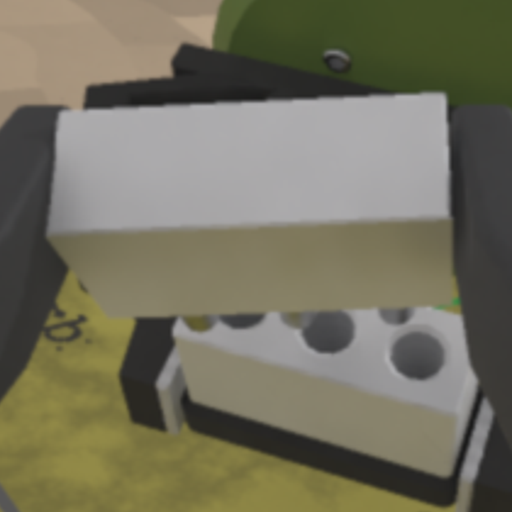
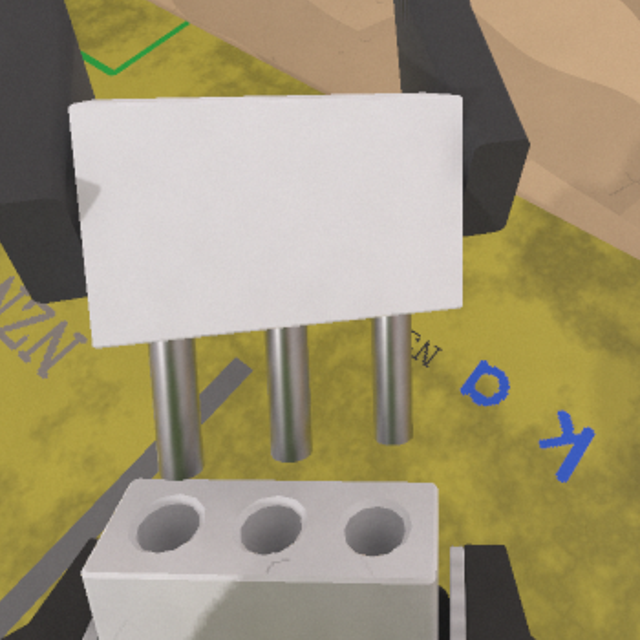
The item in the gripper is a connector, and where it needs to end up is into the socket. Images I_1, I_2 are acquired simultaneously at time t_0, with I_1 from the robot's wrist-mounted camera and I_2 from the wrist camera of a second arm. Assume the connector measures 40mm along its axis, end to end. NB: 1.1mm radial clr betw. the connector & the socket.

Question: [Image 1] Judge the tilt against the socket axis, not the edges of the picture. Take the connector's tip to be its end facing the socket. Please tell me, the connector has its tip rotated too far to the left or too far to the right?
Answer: Too far to the right.

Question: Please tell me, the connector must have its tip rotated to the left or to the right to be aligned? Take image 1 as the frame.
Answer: To the left.

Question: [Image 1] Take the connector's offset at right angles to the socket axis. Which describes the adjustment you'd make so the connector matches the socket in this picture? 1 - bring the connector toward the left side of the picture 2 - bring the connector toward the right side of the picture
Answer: 2

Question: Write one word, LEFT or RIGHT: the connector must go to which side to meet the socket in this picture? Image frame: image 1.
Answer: RIGHT

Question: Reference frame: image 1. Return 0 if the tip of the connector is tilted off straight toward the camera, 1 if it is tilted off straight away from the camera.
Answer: 1

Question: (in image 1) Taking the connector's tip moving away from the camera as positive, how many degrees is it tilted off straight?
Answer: 11.1°

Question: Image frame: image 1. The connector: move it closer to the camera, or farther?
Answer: Farther

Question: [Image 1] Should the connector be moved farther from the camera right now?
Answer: Yes

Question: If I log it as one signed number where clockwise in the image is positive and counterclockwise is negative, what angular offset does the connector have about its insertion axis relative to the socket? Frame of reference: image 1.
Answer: -18.5°

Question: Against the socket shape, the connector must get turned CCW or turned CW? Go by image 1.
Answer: CW

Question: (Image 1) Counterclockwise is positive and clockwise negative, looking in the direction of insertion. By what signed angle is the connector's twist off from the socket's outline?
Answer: +18.5°
